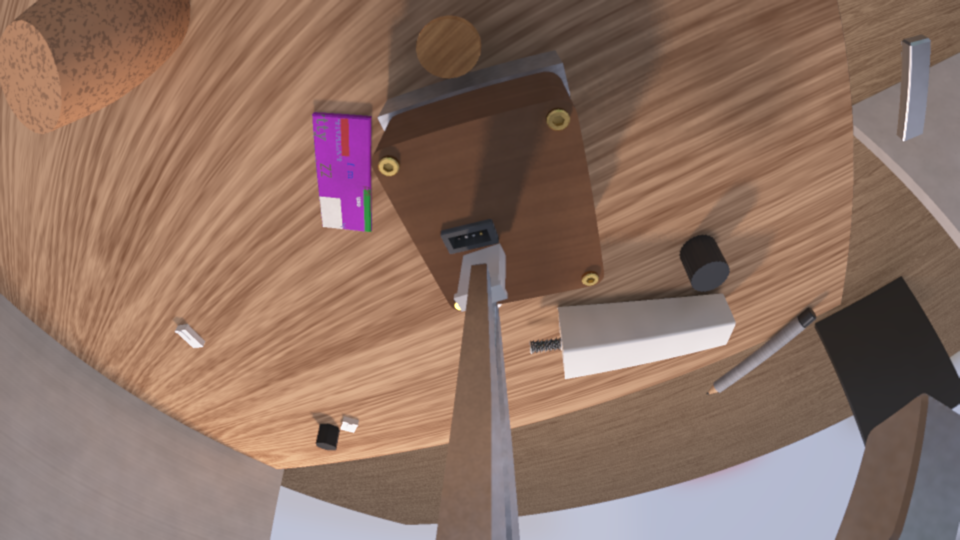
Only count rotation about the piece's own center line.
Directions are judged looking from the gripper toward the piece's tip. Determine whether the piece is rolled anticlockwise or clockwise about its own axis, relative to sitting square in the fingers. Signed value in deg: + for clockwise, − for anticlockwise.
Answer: -13
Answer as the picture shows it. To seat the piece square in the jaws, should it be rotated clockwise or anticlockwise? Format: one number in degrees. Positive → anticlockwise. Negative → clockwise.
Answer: -13
